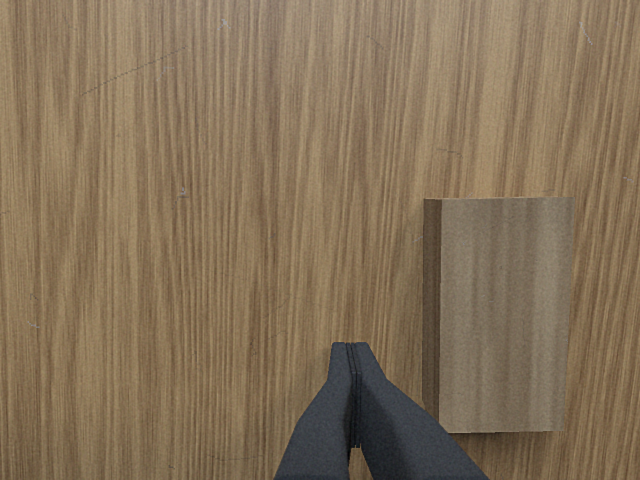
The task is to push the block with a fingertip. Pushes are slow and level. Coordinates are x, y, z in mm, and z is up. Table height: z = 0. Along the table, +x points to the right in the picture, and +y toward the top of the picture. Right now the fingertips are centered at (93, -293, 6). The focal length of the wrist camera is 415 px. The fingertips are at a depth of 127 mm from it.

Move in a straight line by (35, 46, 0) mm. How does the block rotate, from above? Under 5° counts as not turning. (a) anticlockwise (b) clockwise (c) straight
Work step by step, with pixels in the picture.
The push goes from (349, 374) to (471, 224).
In the picture, it goes mostly up.
The center of mass is at (490, 309). Projected to the push's height, it's at (485, 306).
The push's line passes left of the center of mass.
Pushing up, left of the center of mass, turns it clockwise.
Answer: b
